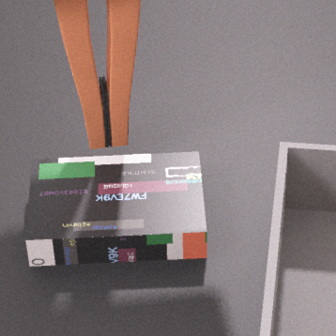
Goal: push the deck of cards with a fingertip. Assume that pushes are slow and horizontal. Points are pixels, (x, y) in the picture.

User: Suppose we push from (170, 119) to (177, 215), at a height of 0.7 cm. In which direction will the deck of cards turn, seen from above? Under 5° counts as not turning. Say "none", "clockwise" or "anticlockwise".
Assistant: clockwise

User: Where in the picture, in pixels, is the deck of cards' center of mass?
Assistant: (116, 207)

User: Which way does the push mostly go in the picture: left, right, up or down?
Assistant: down
